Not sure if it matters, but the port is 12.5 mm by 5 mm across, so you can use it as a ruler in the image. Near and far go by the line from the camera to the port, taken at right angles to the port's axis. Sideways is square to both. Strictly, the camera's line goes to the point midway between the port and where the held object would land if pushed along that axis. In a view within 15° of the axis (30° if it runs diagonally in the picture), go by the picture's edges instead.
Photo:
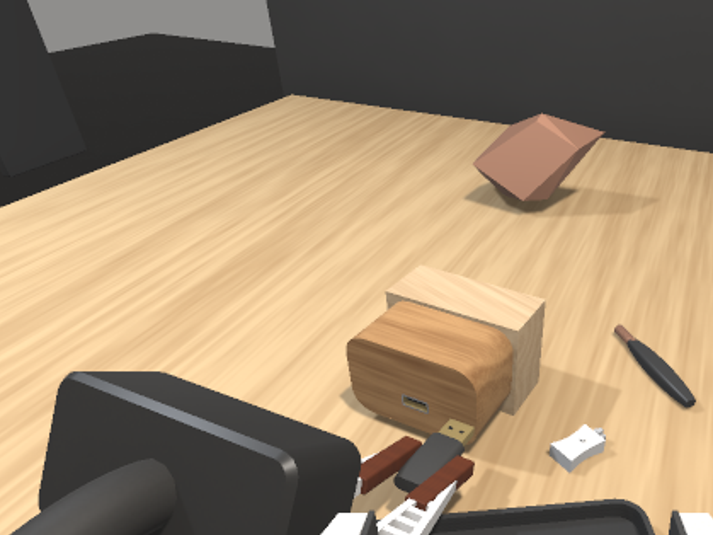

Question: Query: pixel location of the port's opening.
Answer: (415, 404)
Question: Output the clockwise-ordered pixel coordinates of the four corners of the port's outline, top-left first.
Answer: (403, 395), (426, 404), (427, 412), (403, 404)
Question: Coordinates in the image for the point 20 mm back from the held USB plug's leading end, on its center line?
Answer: (438, 454)
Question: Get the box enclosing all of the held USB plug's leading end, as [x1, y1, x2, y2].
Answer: [450, 418, 474, 434]
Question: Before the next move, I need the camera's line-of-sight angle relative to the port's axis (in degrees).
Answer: 52.0
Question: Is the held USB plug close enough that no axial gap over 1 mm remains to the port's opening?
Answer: no
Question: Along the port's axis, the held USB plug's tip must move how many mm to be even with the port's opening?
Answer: 5.0 mm
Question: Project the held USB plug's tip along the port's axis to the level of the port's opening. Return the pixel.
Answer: (468, 419)
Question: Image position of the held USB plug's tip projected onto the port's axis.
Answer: (409, 410)
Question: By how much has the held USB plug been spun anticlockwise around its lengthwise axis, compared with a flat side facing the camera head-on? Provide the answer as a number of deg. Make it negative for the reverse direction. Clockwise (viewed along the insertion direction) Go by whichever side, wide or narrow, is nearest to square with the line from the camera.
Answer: 29.4
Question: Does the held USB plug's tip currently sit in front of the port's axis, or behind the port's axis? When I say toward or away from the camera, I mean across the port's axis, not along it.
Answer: in front
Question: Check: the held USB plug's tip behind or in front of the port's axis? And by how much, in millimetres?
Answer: 16.3 mm in front
